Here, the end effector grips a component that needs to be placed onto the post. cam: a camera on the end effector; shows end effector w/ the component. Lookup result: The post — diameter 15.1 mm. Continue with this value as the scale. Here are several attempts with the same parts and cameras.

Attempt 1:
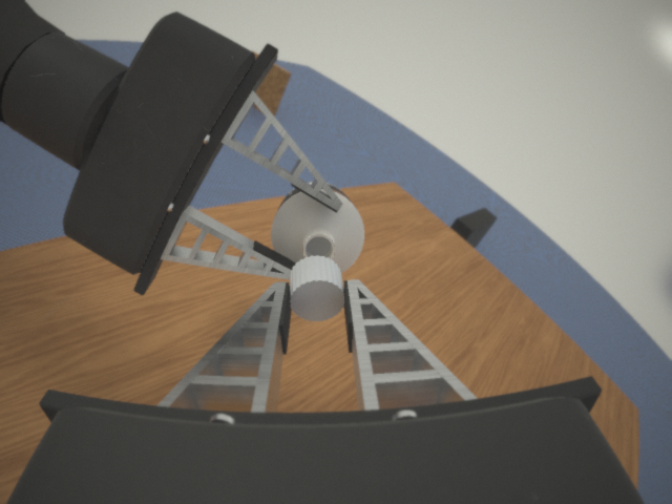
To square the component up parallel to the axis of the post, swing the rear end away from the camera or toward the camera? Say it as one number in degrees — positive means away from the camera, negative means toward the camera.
-17
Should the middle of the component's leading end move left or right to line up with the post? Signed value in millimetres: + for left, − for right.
-2.3
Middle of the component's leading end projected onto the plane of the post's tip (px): (314, 252)

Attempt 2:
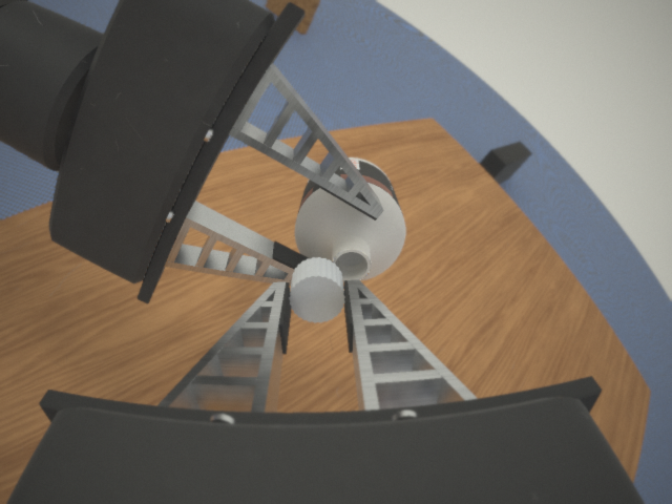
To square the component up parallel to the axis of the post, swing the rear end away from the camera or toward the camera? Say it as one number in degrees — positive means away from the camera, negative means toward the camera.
6
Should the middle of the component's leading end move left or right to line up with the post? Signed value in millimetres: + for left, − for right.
-12.7
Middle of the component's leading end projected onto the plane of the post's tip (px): (317, 275)

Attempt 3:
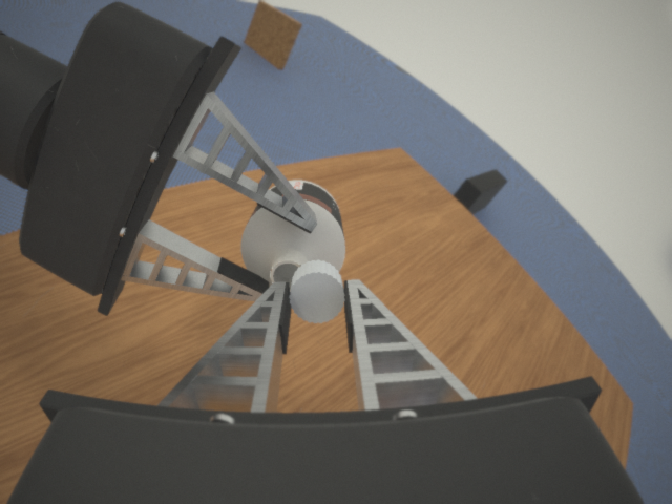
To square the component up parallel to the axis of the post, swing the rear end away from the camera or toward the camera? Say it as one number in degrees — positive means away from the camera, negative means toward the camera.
10
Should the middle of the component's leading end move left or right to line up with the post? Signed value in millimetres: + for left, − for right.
11.4
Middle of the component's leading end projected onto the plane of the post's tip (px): (317, 274)

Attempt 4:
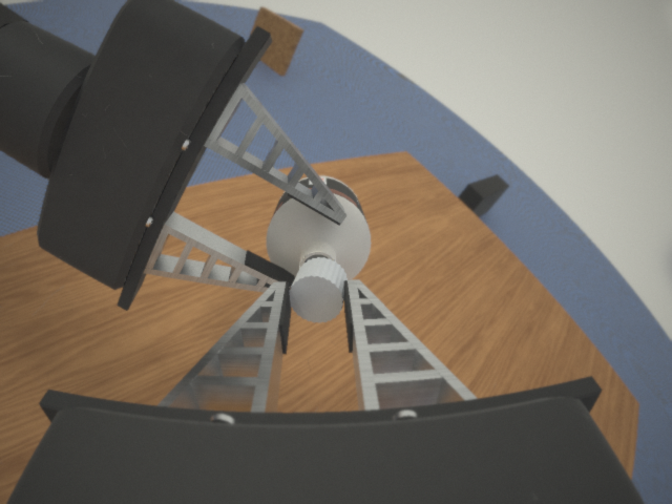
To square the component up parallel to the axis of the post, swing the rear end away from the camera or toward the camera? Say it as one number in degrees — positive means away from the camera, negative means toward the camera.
-1
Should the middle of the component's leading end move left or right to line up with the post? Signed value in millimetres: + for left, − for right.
1.7
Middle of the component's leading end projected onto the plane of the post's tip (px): (322, 268)
